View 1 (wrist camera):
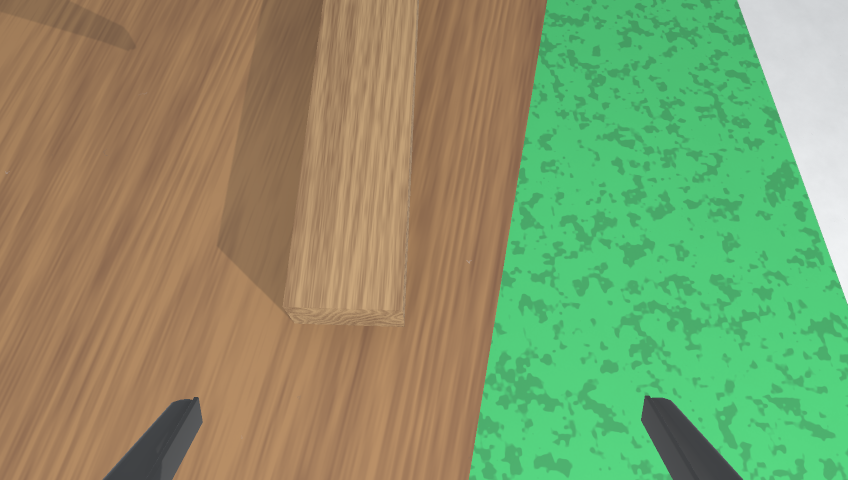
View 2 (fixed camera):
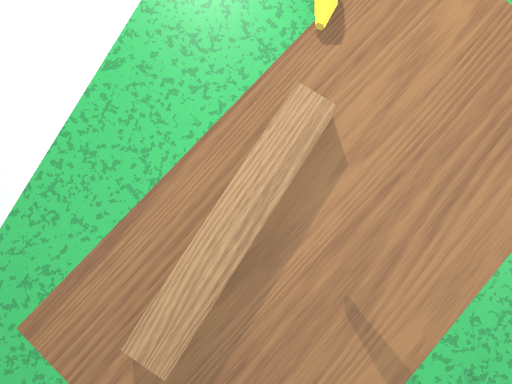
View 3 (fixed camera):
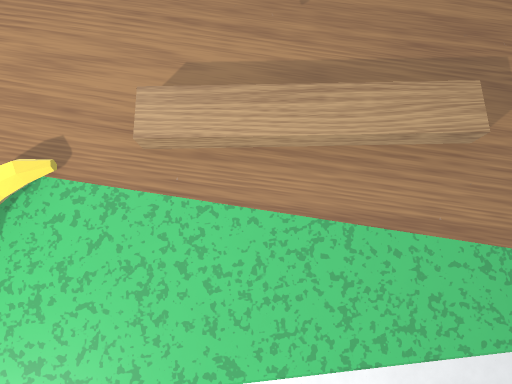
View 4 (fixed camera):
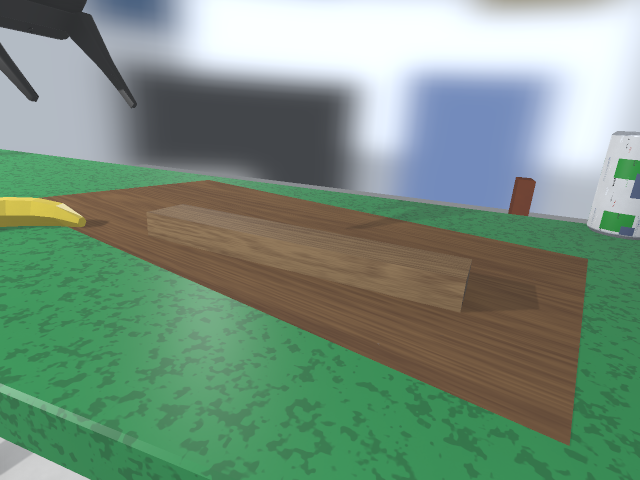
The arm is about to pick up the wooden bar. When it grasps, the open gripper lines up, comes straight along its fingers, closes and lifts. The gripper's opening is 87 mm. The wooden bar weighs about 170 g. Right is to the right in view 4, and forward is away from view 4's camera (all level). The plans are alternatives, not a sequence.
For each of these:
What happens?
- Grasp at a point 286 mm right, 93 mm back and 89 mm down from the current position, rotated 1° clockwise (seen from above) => It slips out as the fingers close.
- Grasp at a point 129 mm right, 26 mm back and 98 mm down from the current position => It's held firmly, and lifts cleanly.
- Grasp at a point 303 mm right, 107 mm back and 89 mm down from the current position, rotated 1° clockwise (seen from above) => It slips out as the fingers close.
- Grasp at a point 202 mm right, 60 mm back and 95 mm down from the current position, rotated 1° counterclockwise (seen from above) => It's held firmly, and lifts cleanly.
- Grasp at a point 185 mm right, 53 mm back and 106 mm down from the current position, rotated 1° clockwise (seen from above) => It's held firmly, and lifts cleanly.
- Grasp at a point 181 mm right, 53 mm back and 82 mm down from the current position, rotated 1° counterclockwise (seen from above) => The fingers miss it, and close on air.
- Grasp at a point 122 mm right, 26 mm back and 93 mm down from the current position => It's held firmly, and lifts cleanly.
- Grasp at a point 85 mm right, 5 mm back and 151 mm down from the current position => A finger hits the table on the way in.
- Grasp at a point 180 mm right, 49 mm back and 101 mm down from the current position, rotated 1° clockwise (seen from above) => It's held firmly, and lifts cleanly.
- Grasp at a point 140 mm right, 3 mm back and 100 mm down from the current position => A finger hits the wooden bar on the way in.
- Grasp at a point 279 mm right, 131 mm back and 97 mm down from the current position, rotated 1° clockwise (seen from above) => A finger hits the wooden bar on the way in.
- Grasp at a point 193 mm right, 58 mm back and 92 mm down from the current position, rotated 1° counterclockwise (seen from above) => It's held firmly, and lifts cleanly.
